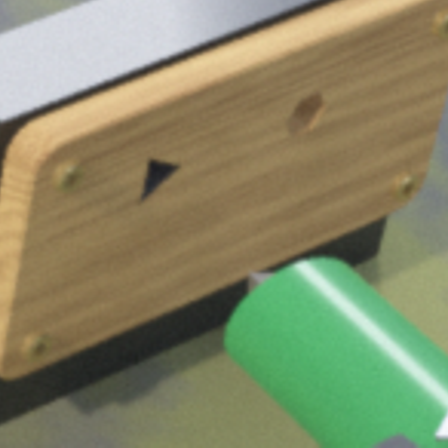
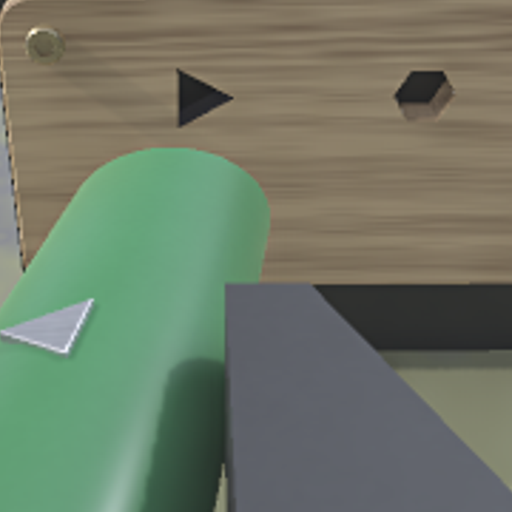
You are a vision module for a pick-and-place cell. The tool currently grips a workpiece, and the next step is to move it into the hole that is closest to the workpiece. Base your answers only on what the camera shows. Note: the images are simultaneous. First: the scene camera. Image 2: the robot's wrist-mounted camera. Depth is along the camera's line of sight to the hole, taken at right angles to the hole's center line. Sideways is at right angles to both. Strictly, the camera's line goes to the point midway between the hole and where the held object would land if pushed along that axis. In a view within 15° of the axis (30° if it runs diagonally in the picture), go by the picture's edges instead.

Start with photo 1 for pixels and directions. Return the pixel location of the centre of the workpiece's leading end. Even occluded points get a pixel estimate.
(262, 286)
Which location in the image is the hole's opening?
(157, 176)
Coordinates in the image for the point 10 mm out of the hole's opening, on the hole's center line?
(213, 223)
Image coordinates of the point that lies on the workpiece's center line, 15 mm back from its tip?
(342, 361)
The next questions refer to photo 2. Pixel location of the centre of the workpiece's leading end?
(178, 196)
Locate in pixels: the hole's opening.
(196, 98)
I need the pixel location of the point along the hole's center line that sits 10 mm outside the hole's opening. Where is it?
(196, 137)
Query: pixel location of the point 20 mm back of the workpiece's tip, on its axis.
(134, 303)
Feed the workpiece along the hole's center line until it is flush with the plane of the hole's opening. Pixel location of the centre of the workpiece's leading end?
(182, 108)
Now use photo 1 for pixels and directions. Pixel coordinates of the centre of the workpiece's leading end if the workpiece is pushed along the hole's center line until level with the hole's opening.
(145, 187)
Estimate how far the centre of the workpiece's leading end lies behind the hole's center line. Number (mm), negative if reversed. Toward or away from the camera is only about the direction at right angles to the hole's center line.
0
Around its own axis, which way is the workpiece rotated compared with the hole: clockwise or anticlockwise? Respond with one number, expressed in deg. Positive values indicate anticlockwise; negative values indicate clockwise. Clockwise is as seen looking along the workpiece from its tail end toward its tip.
11
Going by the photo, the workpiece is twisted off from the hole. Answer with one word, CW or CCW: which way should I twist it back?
CW
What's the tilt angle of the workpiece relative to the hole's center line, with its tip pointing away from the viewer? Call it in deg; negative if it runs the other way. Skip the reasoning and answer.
10
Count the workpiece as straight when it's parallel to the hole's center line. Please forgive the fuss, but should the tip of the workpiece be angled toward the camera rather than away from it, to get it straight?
Yes
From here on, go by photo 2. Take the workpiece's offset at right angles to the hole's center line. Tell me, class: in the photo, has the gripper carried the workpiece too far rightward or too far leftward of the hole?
It has carried it too far leftward.
